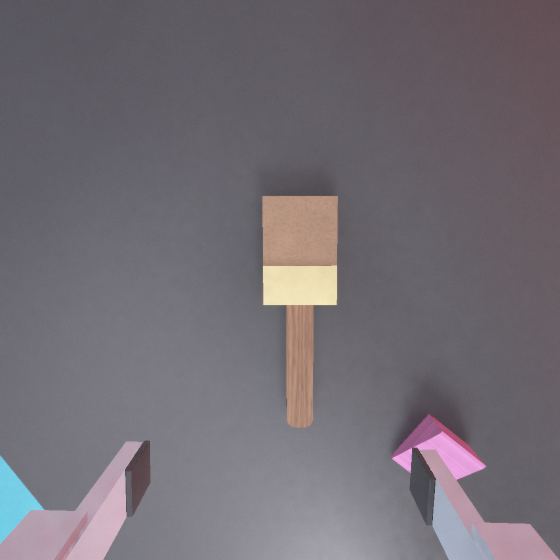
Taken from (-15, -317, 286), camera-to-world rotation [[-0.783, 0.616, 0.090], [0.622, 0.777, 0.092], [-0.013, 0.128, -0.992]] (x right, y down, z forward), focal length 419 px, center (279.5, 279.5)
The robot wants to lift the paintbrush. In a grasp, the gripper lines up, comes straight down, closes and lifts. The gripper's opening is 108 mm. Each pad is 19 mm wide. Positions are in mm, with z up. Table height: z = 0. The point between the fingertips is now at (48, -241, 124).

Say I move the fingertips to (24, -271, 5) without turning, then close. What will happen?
It's held firmly, and lifts cleanly.
